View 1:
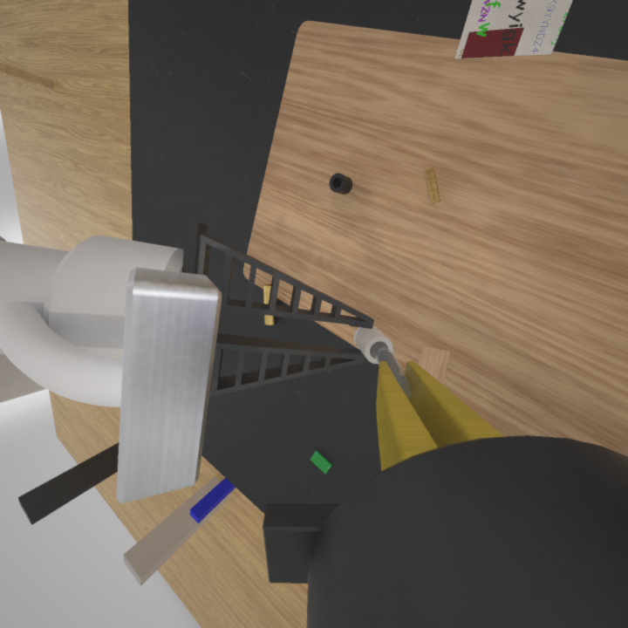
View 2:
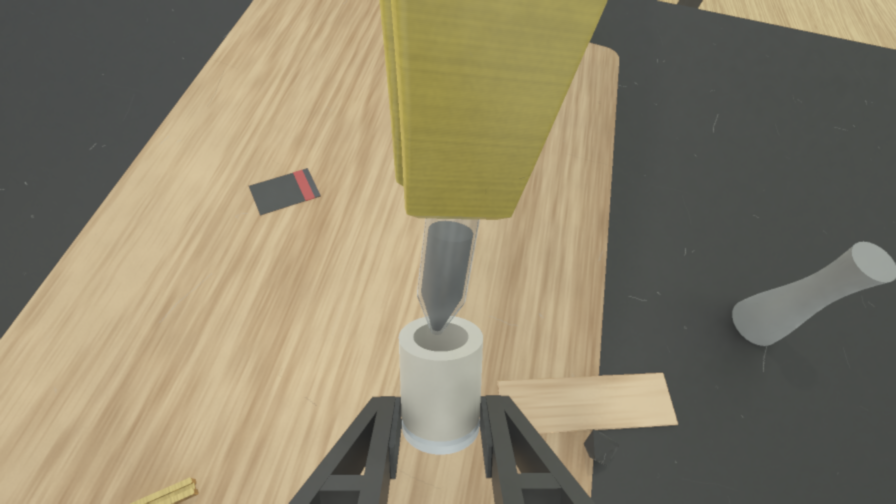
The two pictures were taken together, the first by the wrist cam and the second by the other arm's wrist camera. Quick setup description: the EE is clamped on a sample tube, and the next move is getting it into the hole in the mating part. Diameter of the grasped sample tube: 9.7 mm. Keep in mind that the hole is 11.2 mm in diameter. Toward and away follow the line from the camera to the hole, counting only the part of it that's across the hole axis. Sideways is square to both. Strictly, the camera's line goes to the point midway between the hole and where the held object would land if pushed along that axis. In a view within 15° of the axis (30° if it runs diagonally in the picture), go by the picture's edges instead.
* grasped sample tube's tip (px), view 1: [381, 349]
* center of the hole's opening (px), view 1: [379, 350]
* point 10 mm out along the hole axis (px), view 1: [385, 357]
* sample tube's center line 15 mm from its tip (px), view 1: [387, 362]
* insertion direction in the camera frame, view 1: [-0.14, -0.27, 0.95]
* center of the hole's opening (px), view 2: [440, 336]
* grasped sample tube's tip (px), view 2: [436, 331]
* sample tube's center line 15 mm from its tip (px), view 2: [445, 269]
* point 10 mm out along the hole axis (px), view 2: [441, 291]
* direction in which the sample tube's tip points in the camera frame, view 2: [-0.13, 0.86, 0.49]
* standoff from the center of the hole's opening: 0.4 mm
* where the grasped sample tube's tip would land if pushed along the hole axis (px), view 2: [436, 332]
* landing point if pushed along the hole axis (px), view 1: [381, 349]

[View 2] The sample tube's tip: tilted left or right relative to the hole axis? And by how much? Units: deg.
7° left

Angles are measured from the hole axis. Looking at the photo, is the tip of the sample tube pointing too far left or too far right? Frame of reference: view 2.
It's pointing too far left.

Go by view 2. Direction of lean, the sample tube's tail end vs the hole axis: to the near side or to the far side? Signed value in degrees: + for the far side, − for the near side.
-8

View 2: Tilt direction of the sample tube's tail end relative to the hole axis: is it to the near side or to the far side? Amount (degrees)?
8° to the near side

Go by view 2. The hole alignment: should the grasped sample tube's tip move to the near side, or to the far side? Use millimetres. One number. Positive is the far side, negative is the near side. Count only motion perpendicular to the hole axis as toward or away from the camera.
-1.3

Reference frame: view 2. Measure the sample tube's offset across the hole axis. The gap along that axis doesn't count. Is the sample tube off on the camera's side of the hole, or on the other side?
the other side

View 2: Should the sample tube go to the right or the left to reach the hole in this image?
The right

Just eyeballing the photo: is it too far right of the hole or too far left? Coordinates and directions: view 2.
It's too far left.

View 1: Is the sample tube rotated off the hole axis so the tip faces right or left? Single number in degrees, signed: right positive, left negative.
10
